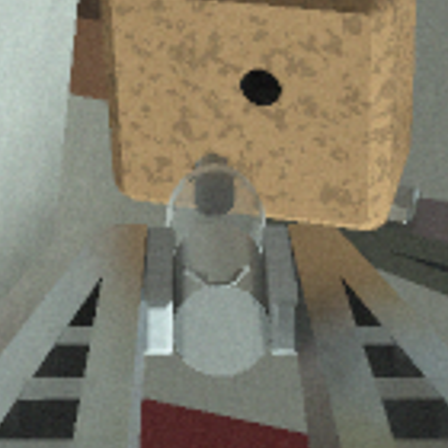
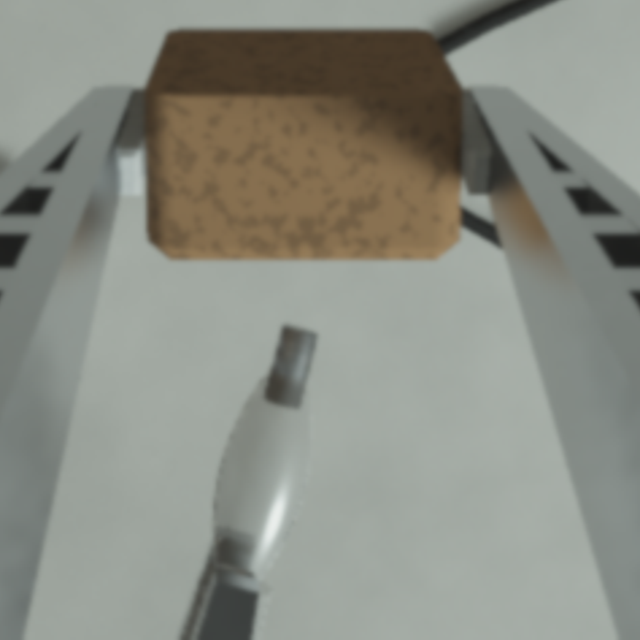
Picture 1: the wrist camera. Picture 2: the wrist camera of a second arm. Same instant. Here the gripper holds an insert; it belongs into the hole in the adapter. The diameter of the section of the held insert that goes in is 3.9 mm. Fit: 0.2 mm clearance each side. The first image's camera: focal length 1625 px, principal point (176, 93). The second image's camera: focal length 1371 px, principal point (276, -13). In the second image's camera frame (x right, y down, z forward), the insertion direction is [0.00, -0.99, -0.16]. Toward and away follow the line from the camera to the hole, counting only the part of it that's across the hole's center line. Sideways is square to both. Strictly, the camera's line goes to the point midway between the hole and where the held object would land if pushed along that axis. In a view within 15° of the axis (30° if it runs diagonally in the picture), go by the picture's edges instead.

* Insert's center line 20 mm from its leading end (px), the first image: (216, 242)
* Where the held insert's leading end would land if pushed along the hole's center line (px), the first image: (244, 110)

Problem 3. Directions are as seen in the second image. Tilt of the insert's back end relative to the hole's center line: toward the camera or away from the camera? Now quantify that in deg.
17 deg toward

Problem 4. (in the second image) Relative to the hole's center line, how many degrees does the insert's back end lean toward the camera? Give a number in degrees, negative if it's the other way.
+17
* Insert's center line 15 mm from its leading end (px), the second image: (262, 476)
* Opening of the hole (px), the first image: (260, 87)
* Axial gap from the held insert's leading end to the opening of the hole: 12.3 mm
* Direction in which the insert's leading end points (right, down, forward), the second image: [0.26, -0.96, 0.13]
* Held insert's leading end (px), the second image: (300, 329)
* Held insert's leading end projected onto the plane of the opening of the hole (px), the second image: (300, 214)
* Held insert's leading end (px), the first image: (212, 172)

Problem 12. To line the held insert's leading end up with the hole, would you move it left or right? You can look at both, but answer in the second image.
Left
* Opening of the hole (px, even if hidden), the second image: (271, 219)
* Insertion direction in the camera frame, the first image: [0.29, -0.49, 0.83]

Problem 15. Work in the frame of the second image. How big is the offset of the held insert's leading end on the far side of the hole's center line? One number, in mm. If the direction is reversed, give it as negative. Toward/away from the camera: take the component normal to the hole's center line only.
+1.8
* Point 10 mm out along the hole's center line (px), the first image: (235, 136)
